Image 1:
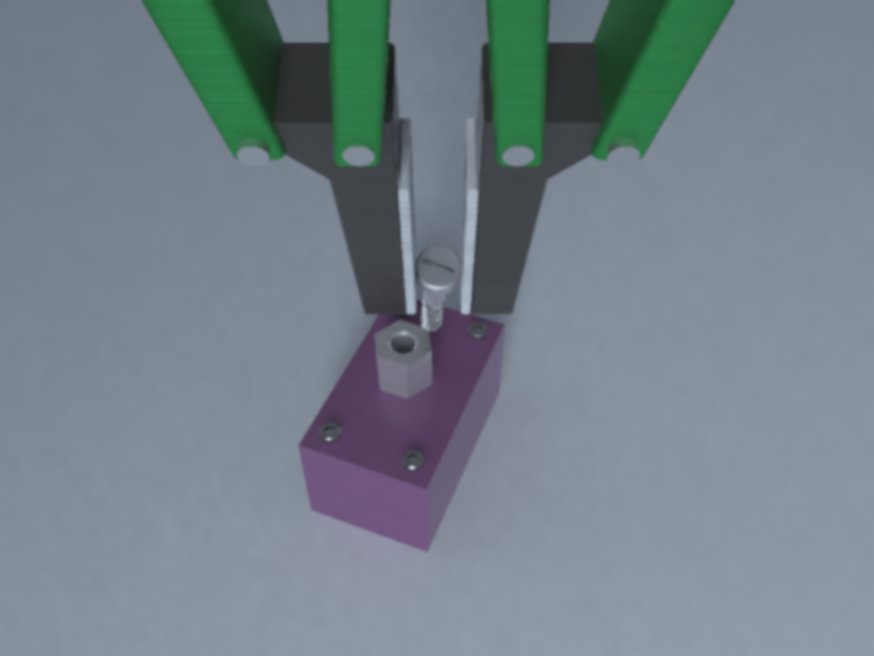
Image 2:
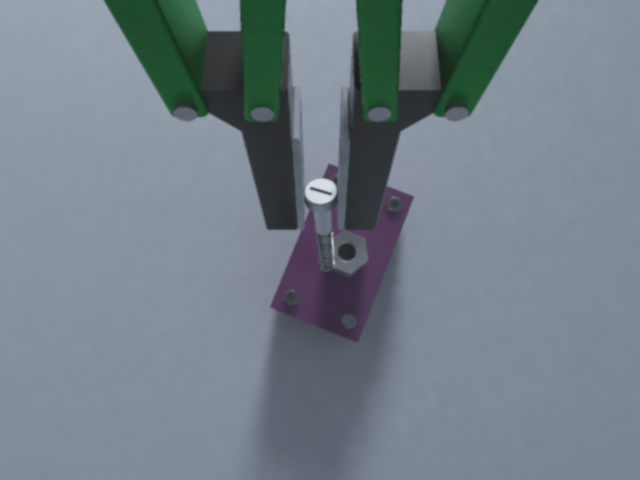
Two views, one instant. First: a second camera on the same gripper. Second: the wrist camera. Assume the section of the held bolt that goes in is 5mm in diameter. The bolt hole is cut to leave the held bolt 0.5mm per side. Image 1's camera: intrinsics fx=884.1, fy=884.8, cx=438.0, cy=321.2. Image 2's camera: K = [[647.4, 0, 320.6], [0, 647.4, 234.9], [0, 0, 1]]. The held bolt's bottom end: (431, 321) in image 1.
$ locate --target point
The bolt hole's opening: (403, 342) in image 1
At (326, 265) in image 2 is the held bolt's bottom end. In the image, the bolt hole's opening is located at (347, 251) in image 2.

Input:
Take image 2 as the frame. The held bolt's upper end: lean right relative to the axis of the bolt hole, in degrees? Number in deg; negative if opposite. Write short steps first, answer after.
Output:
Tip at (326, 265)
30 mm back along its center line: (322, 207)
If it were straight, that would be at (327, 252)
The difference has a component of 5.3 px left
At about 3.61 px/mm, that's 5.3 / 3.61 = 1.5 mm
Its upper end leans asin(1.5 / 30) = 3° that way, so its tip points right
So: -3

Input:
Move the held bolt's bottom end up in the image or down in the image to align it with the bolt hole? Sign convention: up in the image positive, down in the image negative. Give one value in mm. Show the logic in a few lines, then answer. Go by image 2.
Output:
Tip at (326, 265), bolt hole at (347, 251)
Gap along the axis ≈ 2.3 mm
Pushed straight in, it lands at (326, 265)
Its miss has a component of 14.2 px down in the image
Scale that way ≈ 3.08 px/mm
Offset = 14.2 / 3.08 = 4.6 mm
So: 4.6

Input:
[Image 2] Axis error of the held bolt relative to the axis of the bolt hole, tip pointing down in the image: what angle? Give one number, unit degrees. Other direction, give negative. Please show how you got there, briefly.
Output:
Tip at (326, 265)
30 mm back along its center line: (322, 207)
If it were straight, that would be at (327, 252)
The difference has a component of 47.1 px up in the image
At about 3.56 px/mm, that's 47.1 / 3.56 = 13.2 mm
Its upper end leans asin(13.2 / 30) = 26° that way, so its tip points down in the image
So: 26
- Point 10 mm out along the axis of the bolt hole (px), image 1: (401, 313)
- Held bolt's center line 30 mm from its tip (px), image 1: (437, 278)
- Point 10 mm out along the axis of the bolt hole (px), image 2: (348, 247)
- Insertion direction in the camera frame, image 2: [0.00, 0.16, 0.99]
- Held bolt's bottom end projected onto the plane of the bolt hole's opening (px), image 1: (431, 328)
